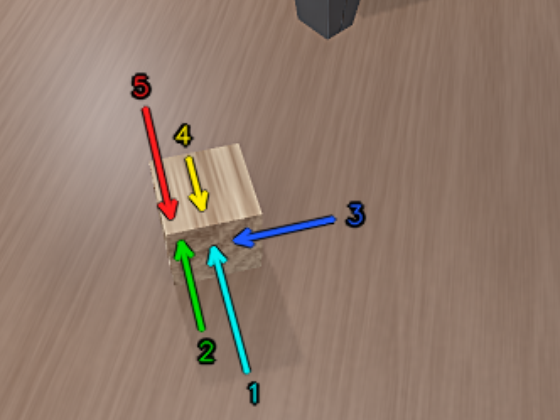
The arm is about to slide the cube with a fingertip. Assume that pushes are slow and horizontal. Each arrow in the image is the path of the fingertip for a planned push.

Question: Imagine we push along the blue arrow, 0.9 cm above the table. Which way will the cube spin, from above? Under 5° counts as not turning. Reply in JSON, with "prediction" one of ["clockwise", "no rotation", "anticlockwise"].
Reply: {"prediction": "clockwise"}

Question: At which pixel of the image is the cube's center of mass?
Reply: (206, 214)

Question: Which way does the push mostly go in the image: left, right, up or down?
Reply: left

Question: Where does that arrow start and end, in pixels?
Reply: From (332, 219) to (236, 240)
